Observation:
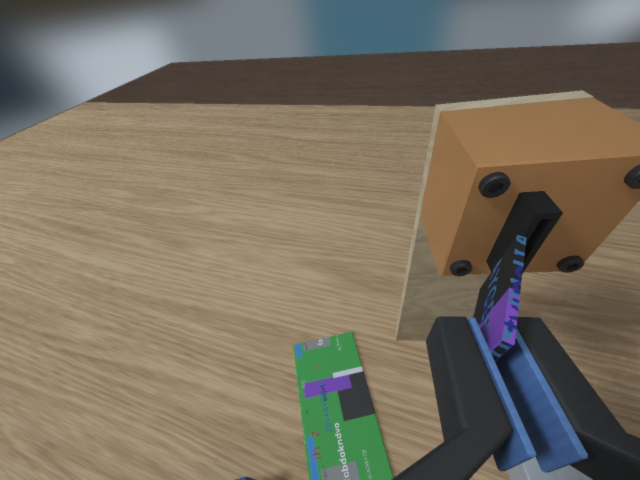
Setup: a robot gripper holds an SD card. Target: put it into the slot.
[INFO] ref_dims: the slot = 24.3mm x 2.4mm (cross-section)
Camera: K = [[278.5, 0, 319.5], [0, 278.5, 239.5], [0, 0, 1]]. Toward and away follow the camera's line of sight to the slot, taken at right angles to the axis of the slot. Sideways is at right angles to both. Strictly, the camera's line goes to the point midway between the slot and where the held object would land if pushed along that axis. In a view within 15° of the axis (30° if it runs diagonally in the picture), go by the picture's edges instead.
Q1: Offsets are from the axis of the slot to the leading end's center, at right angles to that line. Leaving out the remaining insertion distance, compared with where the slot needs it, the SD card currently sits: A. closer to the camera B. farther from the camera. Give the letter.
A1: B

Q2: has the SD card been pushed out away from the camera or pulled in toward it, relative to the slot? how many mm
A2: pushed out away from the camera, 0.9 mm

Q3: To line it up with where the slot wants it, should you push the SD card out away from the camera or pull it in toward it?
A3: Pull in

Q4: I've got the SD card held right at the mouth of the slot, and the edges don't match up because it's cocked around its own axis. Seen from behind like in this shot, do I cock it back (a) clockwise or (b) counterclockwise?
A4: b

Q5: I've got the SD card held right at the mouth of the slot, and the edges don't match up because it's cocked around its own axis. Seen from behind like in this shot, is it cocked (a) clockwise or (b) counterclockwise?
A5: a

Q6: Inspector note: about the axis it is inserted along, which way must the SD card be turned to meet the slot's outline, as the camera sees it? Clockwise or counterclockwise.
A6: counterclockwise

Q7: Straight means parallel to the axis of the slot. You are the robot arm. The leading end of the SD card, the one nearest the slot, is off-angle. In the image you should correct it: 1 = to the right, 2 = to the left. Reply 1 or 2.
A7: 2

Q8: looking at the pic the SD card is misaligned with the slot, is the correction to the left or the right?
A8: to the right
